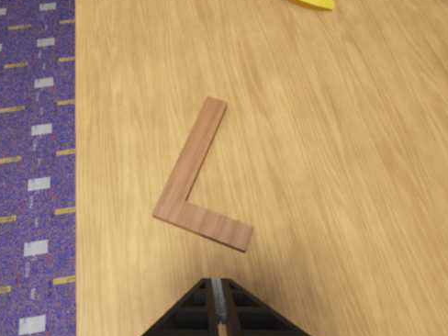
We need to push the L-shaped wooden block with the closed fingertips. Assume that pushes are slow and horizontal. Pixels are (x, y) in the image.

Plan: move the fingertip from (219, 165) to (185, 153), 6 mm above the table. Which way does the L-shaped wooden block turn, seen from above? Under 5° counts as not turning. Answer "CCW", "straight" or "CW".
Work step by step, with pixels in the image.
In the image, it goes mostly left.
The center of mass is at (199, 177).
The push's line passes above the center of mass.
Pushing left, above the center of mass, turns it counterclockwise.
Answer: CCW
